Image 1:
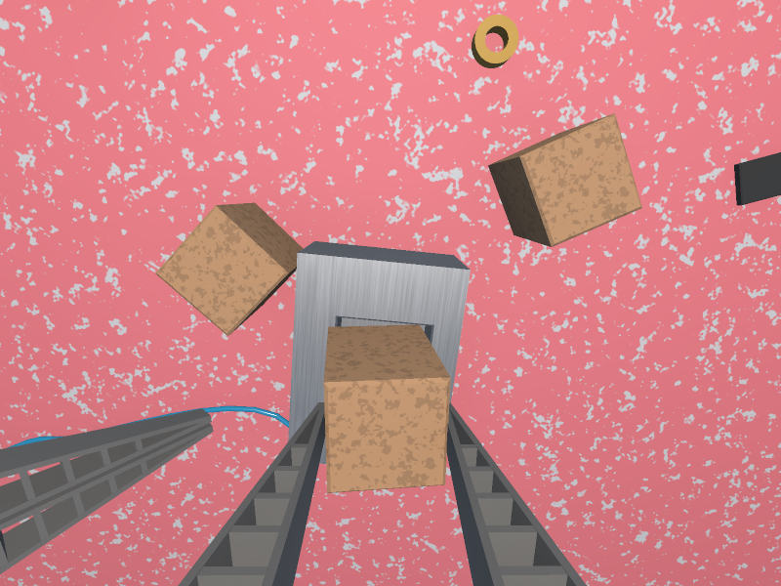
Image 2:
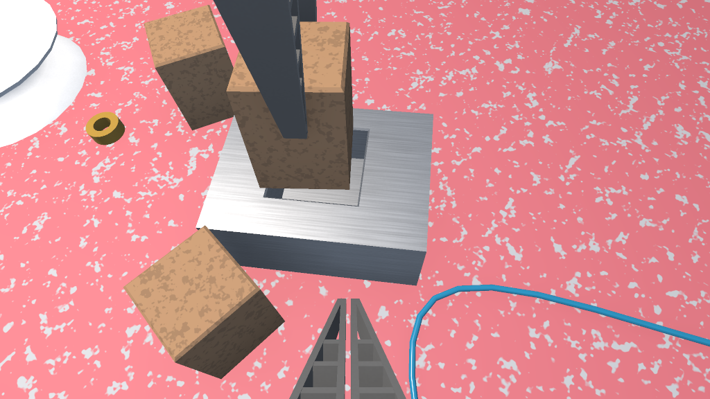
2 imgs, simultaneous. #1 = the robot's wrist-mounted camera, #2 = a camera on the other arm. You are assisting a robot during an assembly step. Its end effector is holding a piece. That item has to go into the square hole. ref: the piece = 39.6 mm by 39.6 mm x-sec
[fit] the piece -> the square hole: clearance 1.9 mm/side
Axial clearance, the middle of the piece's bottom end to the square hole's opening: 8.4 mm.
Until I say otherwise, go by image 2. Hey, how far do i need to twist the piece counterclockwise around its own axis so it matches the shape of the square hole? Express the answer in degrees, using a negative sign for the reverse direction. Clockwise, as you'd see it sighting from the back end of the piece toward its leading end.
-5

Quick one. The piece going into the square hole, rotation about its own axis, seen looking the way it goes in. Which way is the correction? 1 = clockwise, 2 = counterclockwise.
1
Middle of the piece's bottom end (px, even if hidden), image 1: [374, 367]
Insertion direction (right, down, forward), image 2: [0.04, 0.49, 0.87]
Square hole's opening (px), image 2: [318, 161]

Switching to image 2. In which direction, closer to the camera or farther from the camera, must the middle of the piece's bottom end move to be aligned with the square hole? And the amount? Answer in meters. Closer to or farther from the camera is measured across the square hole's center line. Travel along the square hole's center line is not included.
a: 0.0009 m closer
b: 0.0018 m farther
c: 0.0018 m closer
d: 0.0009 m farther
b

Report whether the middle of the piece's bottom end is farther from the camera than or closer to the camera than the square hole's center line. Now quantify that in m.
Closer, 0.0018 m
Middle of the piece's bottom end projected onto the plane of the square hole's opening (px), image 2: [311, 166]
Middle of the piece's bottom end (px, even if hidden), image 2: [309, 156]
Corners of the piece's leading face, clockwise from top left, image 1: [331, 328], [416, 326], [414, 403], [333, 406]
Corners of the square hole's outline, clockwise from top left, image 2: [284, 123], [368, 129], [357, 204], [265, 196]
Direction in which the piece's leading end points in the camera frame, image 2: [0.02, 0.57, 0.82]
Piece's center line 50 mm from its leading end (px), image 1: [385, 426]

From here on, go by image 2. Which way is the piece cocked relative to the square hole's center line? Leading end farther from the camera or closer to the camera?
Closer

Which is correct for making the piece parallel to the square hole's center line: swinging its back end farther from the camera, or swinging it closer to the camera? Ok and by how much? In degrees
Closer, 5°
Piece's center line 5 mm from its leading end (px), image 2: [308, 149]
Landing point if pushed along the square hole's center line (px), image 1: [374, 360]

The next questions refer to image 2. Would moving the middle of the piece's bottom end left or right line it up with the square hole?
Right

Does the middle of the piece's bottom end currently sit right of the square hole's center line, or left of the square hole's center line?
Left
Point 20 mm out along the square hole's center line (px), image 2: [313, 136]
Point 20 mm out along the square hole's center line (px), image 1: [380, 385]
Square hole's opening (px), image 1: [380, 366]

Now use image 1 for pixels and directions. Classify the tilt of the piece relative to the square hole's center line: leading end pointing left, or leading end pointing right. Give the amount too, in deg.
Left, 6°

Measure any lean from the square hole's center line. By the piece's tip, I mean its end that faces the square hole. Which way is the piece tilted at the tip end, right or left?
Left
